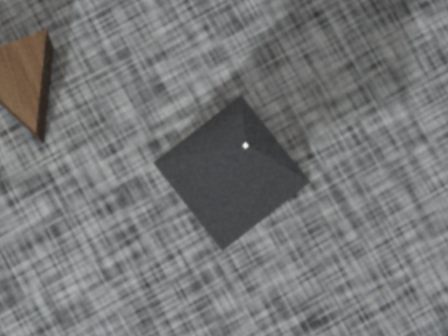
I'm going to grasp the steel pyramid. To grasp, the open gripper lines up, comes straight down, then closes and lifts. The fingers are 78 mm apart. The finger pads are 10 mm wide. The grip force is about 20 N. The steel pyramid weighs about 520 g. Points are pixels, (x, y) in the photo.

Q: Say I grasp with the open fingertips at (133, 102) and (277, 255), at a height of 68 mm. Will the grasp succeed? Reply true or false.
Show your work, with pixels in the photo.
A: Way in: clear.
Between the pads: nothing. They close 7 mm to the side of it.
Answer: false
